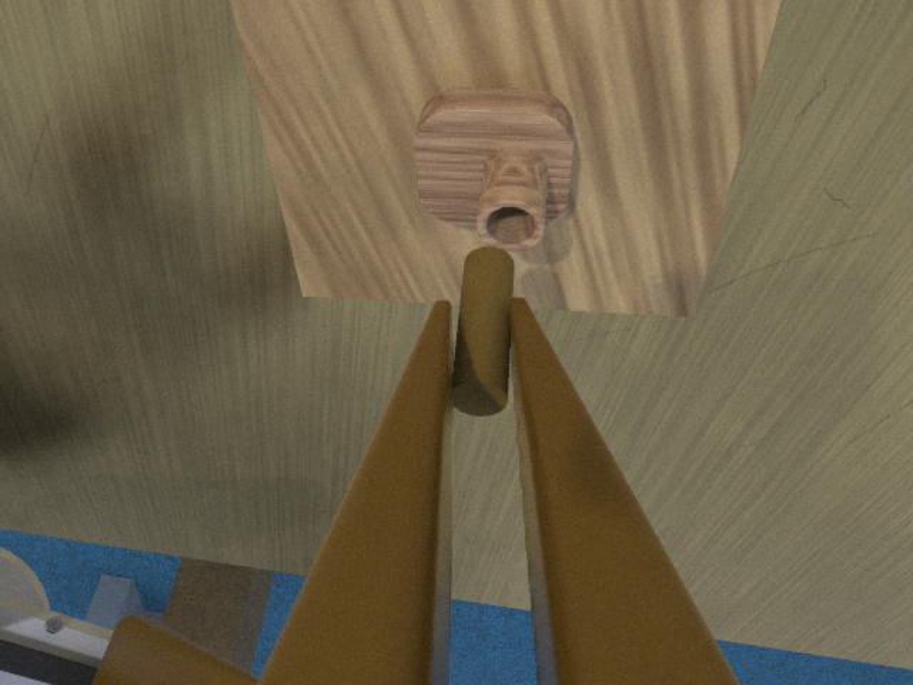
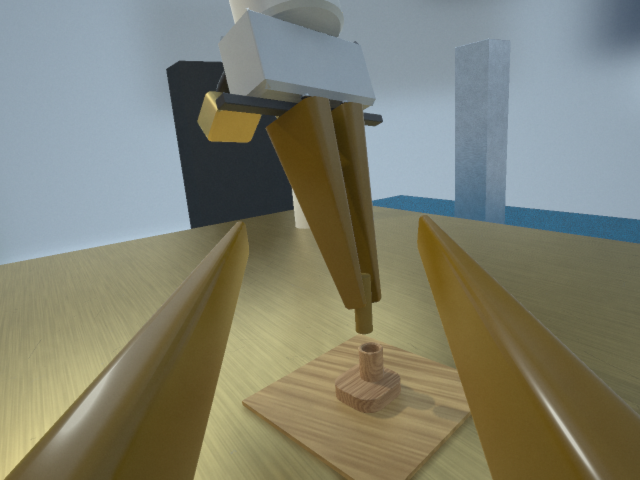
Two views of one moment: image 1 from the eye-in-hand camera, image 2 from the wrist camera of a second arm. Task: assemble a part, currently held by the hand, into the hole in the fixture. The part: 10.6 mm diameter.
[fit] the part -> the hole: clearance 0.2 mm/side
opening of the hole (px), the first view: x=510, y=228
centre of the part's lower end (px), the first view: x=489, y=265
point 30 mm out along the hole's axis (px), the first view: x=501, y=331
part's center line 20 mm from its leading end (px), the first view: x=483, y=336
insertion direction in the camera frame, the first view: [0.10, -0.76, 0.64]
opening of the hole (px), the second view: x=370, y=347
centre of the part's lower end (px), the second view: x=364, y=330
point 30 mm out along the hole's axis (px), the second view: x=368, y=302
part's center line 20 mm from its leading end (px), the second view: x=362, y=299
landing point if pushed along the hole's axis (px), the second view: x=365, y=349
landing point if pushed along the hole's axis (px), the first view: x=493, y=223

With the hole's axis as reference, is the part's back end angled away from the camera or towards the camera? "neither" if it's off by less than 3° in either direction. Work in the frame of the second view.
neither

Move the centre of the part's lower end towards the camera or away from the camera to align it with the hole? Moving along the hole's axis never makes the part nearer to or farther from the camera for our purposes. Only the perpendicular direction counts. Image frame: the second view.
away

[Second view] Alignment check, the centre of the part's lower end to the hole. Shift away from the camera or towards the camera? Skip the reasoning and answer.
away
